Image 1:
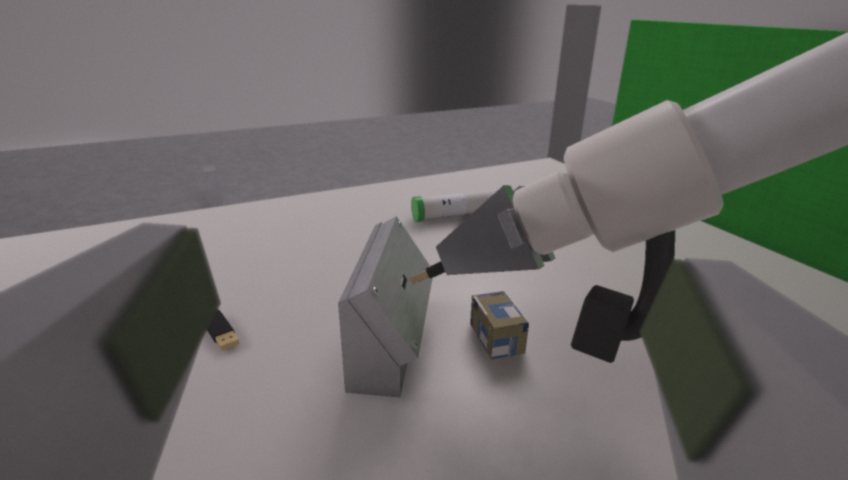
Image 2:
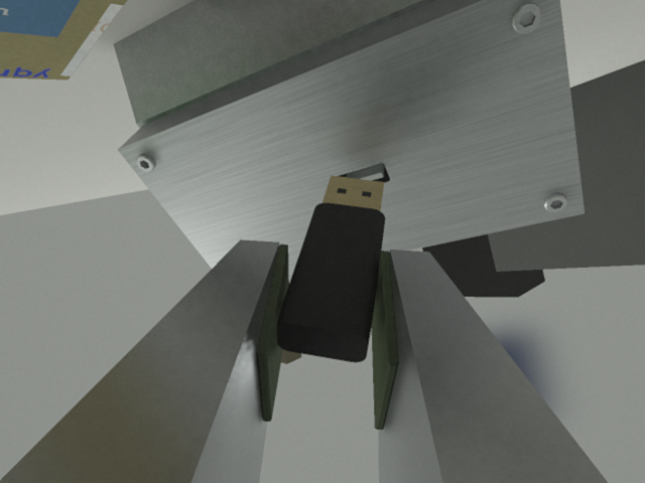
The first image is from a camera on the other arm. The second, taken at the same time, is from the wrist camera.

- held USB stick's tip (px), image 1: (414, 280)
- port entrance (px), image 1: (403, 281)
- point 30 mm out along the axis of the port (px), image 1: (444, 261)
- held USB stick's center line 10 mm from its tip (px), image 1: (427, 273)
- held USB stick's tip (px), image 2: (356, 186)
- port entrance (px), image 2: (361, 178)
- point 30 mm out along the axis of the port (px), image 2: (344, 265)
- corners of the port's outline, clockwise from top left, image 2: (333, 177), (383, 162), (391, 180), (341, 194)
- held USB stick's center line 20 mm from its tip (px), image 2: (343, 244)
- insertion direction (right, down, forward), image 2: [0.17, -0.65, 0.74]
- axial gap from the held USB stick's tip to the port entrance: 6.7 mm
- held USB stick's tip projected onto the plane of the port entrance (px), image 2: (360, 170)
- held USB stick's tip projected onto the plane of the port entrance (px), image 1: (405, 284)

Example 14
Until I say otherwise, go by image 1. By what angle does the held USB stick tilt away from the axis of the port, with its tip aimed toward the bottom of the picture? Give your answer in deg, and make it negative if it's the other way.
-1

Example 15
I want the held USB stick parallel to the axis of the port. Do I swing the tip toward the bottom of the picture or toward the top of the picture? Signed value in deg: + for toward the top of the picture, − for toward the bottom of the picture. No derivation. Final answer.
-1

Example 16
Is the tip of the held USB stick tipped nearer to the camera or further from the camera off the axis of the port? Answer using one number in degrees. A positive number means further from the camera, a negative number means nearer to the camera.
0

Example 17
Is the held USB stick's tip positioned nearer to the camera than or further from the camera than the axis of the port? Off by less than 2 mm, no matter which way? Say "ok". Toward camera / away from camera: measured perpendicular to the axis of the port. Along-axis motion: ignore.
ok

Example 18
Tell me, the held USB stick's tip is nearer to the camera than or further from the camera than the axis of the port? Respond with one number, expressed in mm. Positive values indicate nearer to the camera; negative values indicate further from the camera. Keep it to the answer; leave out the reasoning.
-0.5

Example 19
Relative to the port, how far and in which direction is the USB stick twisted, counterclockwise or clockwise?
It's twisted 26° clockwise.

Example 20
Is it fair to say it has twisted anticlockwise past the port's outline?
No

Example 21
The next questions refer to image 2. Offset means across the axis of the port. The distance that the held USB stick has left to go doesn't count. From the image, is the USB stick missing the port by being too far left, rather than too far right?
Yes

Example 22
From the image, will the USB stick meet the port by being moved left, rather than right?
No
